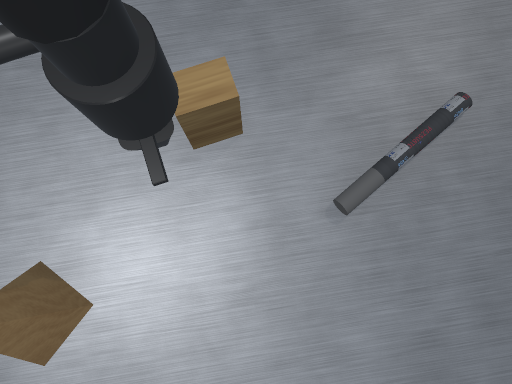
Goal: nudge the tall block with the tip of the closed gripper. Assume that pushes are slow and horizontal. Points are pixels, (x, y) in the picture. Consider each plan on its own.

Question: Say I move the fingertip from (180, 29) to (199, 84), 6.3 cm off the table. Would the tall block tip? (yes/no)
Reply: yes

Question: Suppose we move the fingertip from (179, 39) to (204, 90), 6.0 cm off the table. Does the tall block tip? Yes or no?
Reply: Yes
